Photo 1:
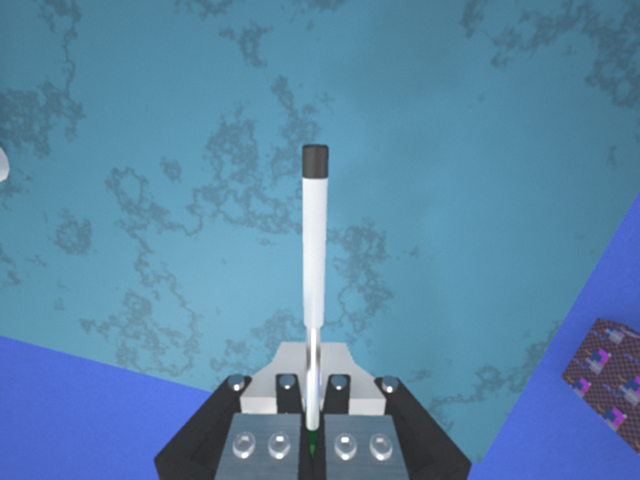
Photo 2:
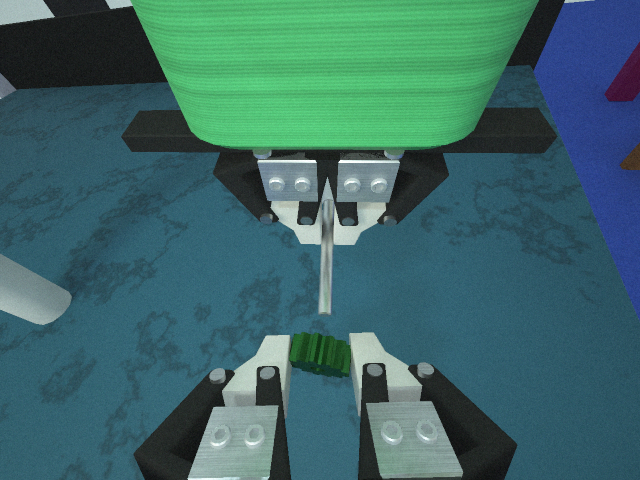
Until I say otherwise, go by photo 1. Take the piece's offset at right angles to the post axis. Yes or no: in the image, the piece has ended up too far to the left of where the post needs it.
Yes
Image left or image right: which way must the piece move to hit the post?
Image right
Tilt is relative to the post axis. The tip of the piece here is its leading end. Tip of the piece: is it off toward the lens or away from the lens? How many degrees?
Away from the lens, 4°
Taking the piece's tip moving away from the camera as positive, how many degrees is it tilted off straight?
4°
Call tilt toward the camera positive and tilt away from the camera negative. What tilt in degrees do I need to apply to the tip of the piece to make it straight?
+4°
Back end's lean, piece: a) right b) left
b
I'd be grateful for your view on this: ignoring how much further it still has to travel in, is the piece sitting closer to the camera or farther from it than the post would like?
farther
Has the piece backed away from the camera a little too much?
Yes
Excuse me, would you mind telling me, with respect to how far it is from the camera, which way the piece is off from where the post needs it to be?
Too far from the camera
